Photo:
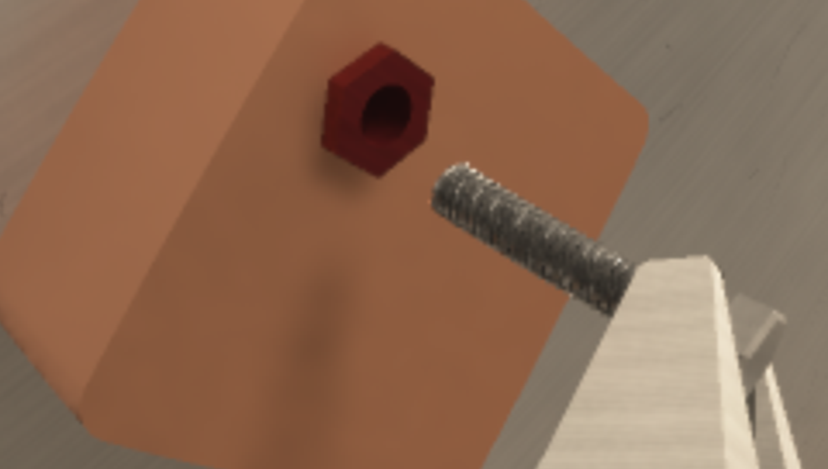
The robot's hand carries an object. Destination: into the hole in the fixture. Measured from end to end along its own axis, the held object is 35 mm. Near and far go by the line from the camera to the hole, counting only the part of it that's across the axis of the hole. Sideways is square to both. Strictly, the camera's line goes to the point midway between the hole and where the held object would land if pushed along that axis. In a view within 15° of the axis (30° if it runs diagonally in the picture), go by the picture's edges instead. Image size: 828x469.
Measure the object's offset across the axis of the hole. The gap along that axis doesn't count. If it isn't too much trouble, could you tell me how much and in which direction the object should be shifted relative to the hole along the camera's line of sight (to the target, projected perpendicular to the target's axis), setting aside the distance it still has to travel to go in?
3.0 mm toward the camera
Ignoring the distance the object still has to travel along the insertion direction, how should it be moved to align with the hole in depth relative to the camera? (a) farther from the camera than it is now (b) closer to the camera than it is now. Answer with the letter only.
b
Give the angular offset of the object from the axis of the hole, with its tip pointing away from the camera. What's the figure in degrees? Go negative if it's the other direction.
-9
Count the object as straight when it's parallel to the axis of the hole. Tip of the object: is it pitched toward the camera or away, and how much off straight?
Toward, 9°
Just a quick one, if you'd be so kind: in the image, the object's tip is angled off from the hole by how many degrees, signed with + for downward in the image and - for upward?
-5°
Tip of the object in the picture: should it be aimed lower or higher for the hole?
lower
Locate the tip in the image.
(449,187)
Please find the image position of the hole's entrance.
(386,115)
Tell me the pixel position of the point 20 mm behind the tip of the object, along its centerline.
(616,287)
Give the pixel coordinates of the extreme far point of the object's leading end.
(462,193)
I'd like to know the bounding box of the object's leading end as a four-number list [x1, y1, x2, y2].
[429, 162, 468, 212]
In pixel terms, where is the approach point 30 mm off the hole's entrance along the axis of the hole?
(623,224)
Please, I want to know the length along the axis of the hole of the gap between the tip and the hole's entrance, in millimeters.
8.9
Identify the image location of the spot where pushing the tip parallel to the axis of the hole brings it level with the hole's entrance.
(388,156)
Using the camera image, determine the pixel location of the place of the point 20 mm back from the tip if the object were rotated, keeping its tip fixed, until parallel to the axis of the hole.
(611,264)
